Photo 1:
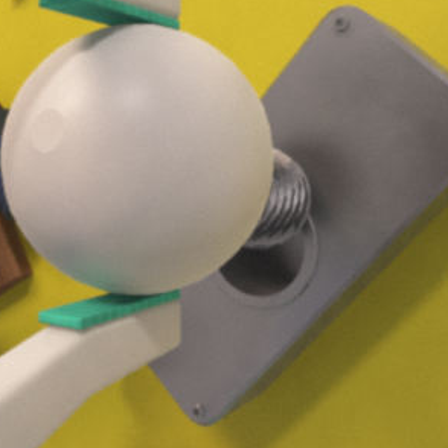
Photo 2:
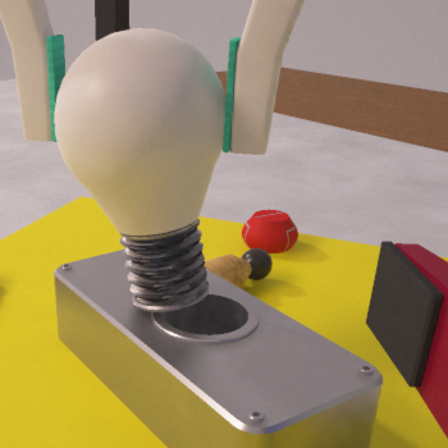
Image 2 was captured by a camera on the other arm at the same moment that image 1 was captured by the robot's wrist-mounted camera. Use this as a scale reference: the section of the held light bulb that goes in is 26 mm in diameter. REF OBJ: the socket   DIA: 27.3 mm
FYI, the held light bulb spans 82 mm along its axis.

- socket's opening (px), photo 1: [255, 244]
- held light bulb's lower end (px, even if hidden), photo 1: [265, 199]
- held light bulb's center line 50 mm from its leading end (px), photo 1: [158, 165]
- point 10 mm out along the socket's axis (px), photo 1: [237, 248]
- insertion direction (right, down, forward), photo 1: [0.56, 0.00, 0.83]
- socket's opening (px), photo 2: [204, 313]
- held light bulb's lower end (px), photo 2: [170, 296]
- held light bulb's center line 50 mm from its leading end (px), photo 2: [144, 143]
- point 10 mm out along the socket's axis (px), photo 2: [206, 284]
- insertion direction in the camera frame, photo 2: [0.02, 0.89, 0.45]
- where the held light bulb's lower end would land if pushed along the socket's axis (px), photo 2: [170, 302]
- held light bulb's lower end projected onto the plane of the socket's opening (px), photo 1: [269, 199]
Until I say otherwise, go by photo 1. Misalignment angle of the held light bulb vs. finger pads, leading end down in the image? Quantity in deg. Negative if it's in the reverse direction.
11
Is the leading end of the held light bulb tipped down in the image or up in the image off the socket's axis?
down
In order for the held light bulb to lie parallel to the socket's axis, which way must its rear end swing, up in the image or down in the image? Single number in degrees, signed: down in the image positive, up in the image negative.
10
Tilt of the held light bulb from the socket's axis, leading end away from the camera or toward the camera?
away
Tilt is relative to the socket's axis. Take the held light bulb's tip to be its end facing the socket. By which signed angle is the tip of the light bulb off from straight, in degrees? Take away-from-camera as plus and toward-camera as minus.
+3°
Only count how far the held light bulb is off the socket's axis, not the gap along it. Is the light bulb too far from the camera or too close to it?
Too close to the camera, by 6 mm.
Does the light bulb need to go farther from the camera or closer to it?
Farther from the camera, by 6 mm.
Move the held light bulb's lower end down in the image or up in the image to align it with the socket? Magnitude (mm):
down, 11 mm
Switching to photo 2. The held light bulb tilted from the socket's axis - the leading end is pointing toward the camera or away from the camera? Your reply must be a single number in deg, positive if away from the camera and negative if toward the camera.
-3
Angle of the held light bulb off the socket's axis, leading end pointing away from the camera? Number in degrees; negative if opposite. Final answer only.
-3
